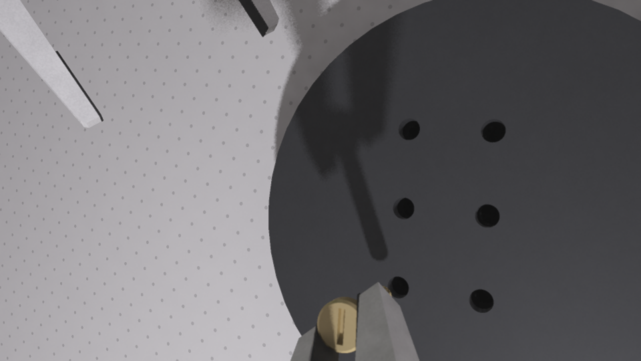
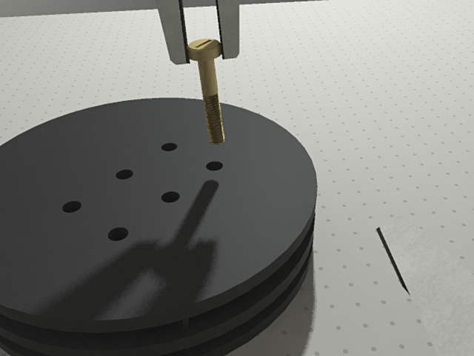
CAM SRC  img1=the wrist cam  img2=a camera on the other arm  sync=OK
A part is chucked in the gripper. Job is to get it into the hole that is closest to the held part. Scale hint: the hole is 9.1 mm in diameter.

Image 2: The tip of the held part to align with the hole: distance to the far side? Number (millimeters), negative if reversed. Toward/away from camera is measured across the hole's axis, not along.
1
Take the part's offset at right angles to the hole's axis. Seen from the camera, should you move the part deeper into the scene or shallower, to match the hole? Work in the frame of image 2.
Deeper
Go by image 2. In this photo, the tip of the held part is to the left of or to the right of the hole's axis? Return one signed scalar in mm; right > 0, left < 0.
2
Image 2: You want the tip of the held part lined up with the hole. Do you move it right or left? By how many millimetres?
2 mm left
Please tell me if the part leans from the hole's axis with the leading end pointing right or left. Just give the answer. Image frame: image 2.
Right
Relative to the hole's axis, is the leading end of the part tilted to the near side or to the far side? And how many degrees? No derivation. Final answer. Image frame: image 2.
1° to the near side
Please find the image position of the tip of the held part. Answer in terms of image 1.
[381, 295]
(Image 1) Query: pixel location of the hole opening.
[398, 287]
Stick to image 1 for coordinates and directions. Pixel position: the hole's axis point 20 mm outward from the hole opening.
[384, 297]
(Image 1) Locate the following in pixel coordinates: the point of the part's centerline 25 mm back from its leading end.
[364, 308]
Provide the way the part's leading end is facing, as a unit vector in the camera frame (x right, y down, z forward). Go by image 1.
[0.36, 0.05, 0.93]
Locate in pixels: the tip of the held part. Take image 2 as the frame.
[216, 141]
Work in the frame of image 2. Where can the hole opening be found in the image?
[214, 165]
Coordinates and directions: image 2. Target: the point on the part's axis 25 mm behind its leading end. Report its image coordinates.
[210, 95]
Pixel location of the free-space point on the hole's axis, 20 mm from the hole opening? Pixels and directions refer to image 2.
[212, 132]
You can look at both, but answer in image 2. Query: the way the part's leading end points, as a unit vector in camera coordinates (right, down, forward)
[0.10, 0.82, 0.56]
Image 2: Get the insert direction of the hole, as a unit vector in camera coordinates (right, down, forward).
[0.03, 0.82, 0.57]
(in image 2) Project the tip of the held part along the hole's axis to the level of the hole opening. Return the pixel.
[218, 166]
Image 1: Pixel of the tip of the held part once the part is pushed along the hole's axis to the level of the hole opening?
[392, 288]
